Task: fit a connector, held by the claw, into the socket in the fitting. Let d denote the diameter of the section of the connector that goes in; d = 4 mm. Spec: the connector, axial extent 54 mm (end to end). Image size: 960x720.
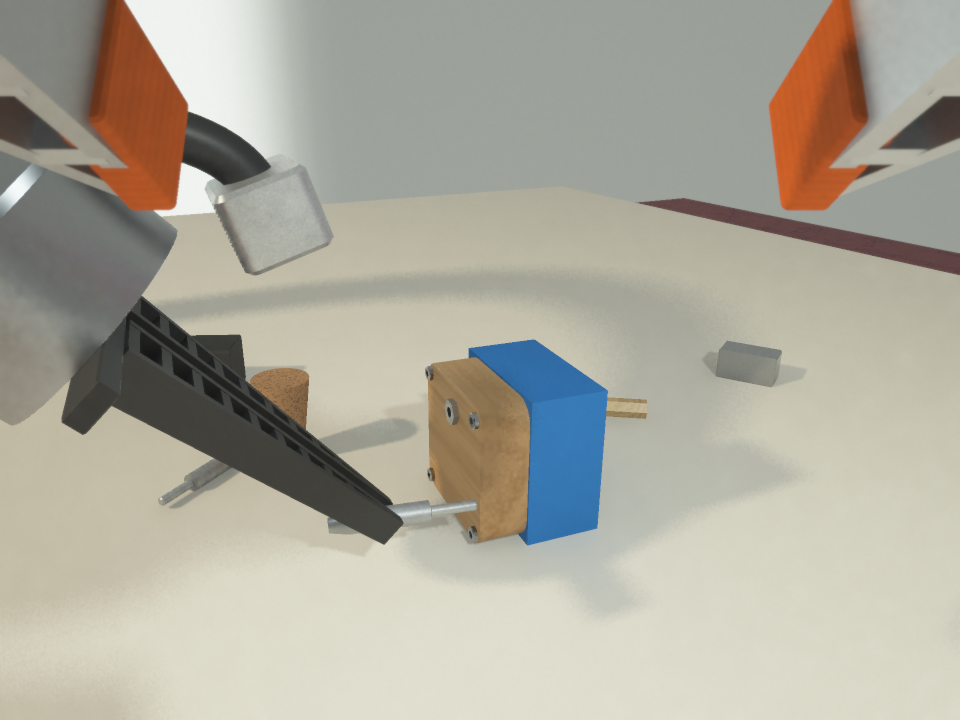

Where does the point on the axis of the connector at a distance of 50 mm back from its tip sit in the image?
(340, 523)
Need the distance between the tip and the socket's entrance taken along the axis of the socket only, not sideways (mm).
2 mm
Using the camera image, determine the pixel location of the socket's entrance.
(449, 412)
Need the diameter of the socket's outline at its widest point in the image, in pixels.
11 px
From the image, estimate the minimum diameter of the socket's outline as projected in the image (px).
3 px
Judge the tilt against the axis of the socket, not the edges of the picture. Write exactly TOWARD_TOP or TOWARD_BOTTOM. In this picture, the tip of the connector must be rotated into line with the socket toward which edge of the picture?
TOWARD_TOP
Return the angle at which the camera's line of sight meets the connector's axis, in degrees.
76.1 degrees
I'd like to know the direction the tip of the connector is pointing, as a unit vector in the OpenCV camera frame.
[0.96, -0.09, 0.26]
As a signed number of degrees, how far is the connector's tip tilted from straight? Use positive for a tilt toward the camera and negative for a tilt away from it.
+5.4°
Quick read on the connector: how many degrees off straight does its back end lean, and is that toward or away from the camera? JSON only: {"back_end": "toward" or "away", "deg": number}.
{"back_end": "away", "deg": 5.4}
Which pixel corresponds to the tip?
(476, 504)
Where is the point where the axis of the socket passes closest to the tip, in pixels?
(443, 413)
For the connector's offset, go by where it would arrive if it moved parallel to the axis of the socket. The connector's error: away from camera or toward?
Toward the camera.
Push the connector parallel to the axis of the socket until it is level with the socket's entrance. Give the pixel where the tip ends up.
(482, 503)
